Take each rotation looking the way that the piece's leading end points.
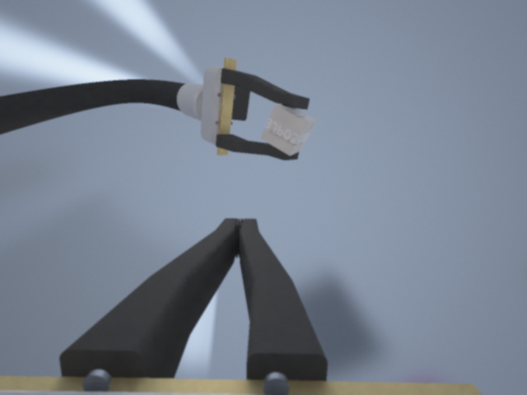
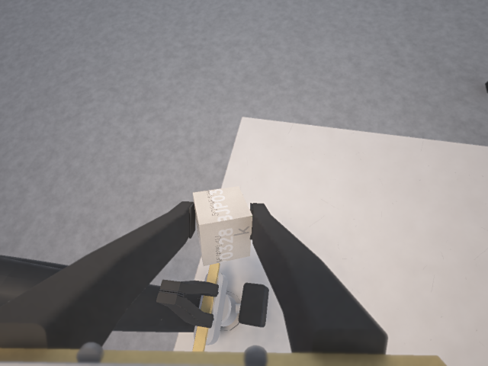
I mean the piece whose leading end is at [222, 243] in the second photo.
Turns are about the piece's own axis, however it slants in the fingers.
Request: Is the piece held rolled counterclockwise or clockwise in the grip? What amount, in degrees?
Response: counterclockwise, 16 degrees
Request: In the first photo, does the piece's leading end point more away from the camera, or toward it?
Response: toward
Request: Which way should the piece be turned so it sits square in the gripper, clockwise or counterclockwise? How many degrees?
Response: clockwise, 16 degrees
